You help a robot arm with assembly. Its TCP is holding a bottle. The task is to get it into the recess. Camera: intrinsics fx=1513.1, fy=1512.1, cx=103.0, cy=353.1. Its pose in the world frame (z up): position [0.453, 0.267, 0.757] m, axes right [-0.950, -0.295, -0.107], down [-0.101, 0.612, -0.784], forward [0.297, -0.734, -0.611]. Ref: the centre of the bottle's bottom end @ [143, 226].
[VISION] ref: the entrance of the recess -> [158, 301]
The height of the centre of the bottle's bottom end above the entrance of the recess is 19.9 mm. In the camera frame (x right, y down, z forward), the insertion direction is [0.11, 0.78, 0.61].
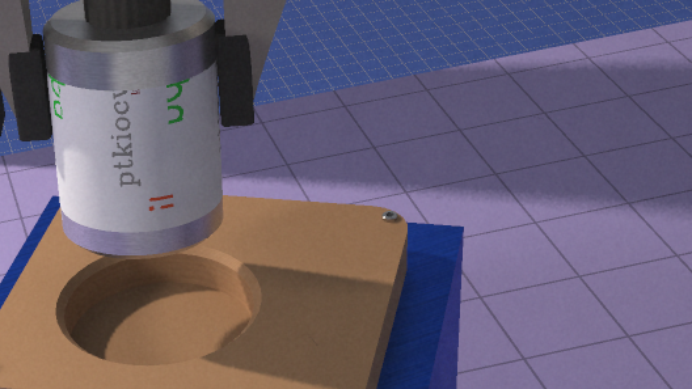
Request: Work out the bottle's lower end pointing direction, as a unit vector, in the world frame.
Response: [-0.01, 0.13, -0.99]

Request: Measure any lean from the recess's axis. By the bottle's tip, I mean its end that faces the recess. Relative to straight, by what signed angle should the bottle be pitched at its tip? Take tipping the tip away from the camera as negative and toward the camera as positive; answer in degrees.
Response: -7°

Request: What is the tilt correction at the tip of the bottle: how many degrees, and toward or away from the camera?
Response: 7° away from the camera

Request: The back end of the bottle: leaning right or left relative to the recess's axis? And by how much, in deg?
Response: 2 degrees right

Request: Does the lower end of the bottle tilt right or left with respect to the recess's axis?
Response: Left

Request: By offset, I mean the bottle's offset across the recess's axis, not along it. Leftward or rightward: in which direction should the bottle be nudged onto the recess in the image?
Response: Rightward

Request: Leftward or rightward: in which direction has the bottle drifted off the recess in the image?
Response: Leftward

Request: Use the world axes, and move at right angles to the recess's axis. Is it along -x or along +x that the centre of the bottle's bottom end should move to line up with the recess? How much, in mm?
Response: 3.3 mm -x

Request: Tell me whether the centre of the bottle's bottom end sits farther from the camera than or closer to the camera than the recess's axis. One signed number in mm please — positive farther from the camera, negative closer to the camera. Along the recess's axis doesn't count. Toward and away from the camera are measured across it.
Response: 5.2

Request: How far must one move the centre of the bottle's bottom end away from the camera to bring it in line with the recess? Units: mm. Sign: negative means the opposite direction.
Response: -5.2

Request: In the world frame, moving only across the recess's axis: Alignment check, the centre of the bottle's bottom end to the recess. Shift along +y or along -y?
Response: +y

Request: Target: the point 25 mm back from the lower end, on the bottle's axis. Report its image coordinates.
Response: [136, 133]

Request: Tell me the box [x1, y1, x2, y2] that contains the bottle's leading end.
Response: [71, 195, 215, 259]

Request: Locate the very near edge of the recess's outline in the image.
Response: [164, 359]

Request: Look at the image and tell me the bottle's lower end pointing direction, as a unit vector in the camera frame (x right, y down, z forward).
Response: [0.08, 0.86, 0.50]

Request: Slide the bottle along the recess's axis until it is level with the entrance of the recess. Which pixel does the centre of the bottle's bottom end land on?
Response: [150, 290]

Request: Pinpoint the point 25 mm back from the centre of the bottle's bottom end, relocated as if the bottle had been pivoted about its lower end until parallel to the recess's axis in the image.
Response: [133, 139]
